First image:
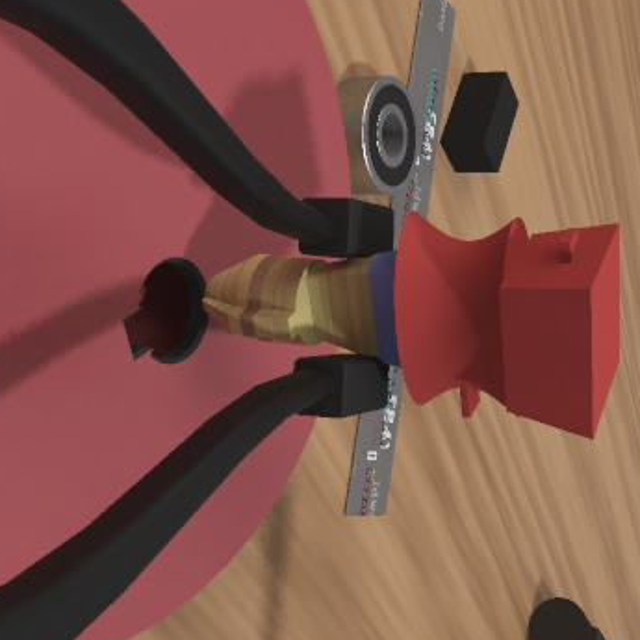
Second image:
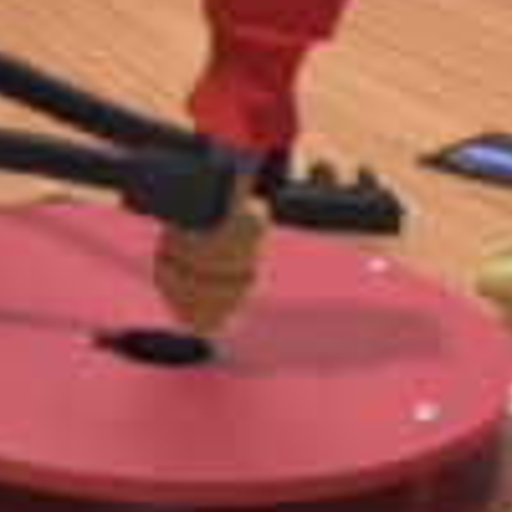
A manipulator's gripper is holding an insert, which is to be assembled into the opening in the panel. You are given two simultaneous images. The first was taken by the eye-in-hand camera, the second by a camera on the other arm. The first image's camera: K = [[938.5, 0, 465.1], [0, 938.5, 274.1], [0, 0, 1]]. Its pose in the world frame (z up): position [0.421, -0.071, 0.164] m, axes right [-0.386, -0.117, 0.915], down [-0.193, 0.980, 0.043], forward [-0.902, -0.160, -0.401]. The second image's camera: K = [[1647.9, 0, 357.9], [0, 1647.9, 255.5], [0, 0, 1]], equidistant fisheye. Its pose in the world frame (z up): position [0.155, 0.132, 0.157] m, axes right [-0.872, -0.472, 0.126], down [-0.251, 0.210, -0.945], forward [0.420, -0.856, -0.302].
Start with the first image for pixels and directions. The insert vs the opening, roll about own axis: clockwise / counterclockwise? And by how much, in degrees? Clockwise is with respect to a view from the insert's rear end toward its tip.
Counterclockwise, 2 deg
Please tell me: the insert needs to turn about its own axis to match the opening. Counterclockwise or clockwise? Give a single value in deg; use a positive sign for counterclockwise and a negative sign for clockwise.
-2
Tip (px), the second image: (200, 325)
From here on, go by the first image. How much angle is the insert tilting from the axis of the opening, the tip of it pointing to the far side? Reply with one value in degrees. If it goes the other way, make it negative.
-6
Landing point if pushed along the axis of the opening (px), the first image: (196, 292)
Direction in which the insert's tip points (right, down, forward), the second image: [-0.21, 0.91, 0.35]
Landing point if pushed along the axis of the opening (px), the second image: (197, 348)
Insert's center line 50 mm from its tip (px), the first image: (493, 318)
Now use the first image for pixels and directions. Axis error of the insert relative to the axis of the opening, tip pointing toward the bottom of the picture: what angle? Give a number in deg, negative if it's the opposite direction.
-1
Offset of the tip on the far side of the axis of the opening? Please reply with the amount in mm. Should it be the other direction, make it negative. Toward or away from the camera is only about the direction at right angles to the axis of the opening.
5.2
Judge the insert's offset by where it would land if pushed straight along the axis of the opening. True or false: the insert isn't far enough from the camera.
False
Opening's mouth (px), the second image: (161, 346)
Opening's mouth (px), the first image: (174, 310)
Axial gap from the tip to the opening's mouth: 4.1 mm
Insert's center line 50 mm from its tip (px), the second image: (257, 40)
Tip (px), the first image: (215, 293)
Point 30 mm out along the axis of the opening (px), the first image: (326, 321)
